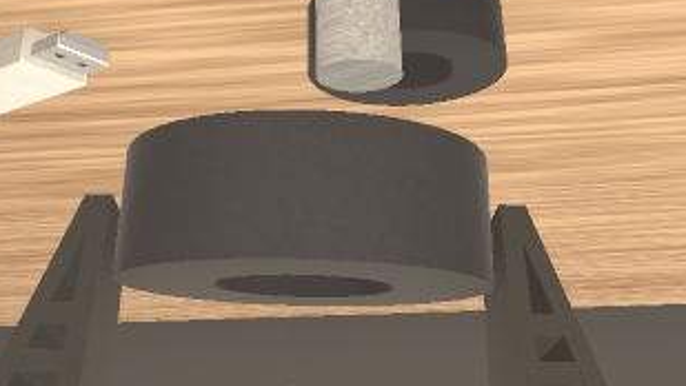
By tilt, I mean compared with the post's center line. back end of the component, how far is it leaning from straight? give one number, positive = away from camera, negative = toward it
+3°
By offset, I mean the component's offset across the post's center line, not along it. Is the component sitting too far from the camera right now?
No
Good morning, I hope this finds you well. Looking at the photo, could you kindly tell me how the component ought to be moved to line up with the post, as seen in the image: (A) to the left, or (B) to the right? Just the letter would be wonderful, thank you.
B
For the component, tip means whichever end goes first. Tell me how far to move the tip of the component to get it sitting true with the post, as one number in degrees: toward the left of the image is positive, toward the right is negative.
2°
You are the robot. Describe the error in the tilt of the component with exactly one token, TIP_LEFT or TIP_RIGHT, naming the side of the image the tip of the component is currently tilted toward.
TIP_RIGHT
